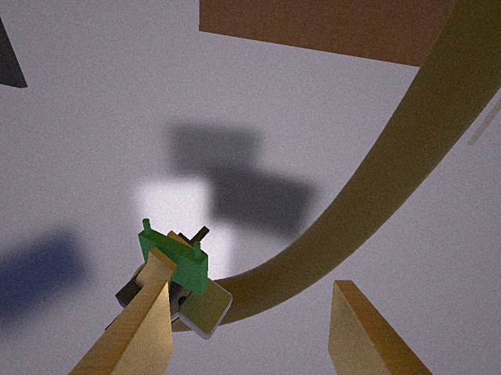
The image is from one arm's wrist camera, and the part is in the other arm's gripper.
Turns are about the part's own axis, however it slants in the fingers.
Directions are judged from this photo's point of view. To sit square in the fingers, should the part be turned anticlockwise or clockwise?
Clockwise
